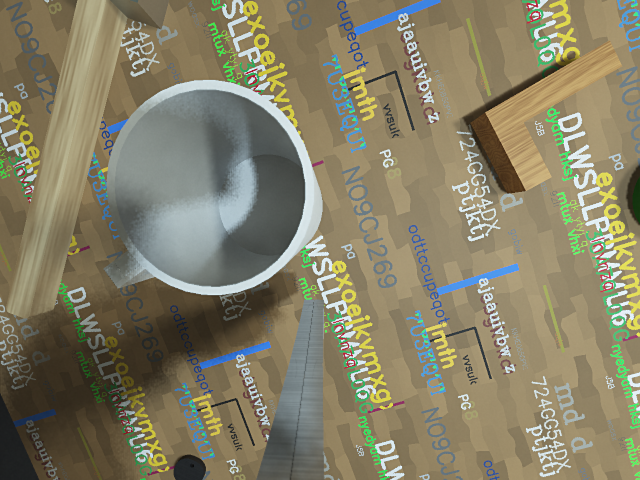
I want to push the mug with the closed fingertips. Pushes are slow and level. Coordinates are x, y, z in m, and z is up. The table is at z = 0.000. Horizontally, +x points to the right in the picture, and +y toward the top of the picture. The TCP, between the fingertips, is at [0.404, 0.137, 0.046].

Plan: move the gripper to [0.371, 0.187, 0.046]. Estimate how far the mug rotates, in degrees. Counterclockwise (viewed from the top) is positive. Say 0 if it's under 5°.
0

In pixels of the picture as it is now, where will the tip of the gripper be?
[260, 230]

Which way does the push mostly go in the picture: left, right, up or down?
up

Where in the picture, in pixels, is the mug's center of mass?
[245, 207]
